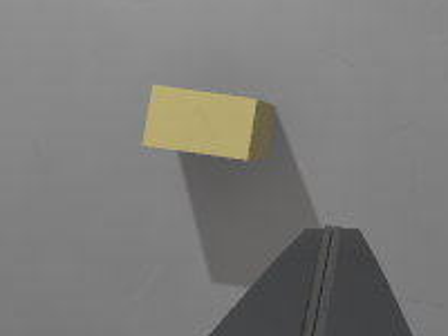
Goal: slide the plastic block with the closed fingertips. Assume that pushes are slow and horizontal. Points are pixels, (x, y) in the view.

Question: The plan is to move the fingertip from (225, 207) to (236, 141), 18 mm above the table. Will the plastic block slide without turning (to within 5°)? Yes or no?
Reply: No
